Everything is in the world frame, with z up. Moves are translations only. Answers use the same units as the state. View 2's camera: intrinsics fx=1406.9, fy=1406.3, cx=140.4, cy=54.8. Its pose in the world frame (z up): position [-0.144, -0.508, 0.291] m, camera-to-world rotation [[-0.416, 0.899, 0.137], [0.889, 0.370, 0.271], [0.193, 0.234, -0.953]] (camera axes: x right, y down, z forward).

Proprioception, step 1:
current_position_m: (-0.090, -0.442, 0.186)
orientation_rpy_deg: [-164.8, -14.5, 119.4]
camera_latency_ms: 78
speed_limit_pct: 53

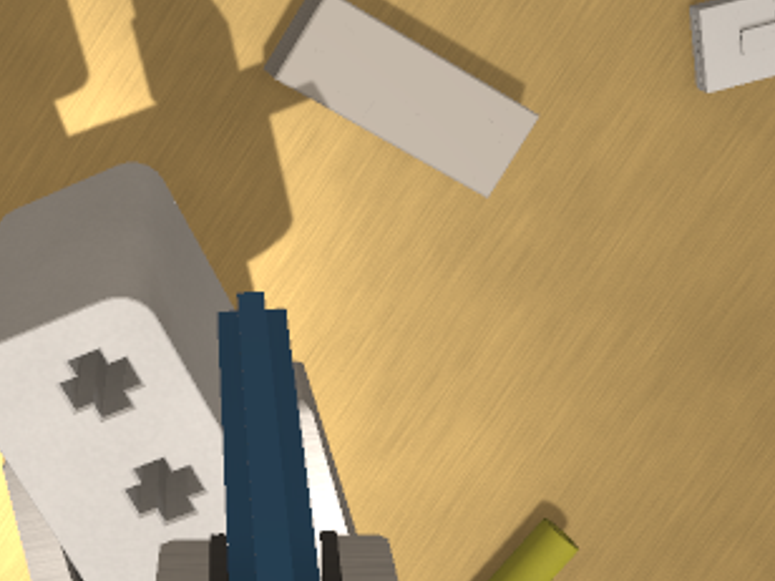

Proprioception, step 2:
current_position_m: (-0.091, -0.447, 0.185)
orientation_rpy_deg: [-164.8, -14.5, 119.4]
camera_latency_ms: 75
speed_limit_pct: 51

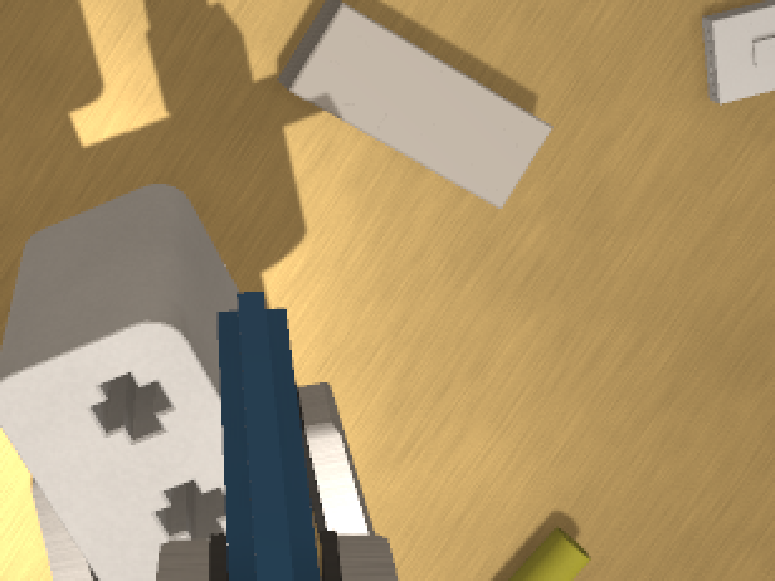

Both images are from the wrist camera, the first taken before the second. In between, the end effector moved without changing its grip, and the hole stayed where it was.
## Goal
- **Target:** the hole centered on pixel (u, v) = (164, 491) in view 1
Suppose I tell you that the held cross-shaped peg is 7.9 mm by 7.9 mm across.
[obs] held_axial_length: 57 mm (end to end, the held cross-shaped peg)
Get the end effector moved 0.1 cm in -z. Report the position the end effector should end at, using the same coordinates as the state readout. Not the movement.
(-0.091, -0.447, 0.184)

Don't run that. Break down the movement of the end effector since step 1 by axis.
(-0.001, -0.005, -0.001)
